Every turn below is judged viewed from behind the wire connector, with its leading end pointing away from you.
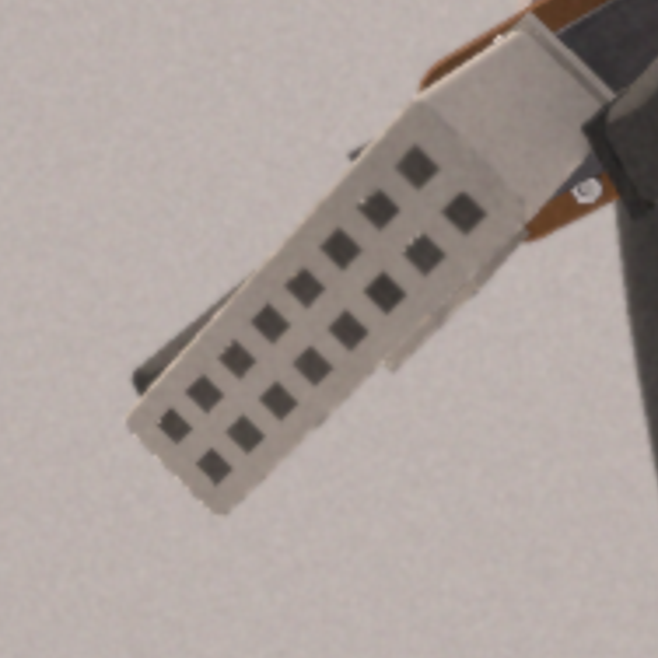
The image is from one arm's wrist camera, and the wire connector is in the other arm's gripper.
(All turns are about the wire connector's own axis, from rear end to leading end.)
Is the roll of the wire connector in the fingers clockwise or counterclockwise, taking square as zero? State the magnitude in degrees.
clockwise, 16°
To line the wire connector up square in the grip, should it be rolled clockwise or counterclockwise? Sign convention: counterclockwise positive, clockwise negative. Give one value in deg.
16
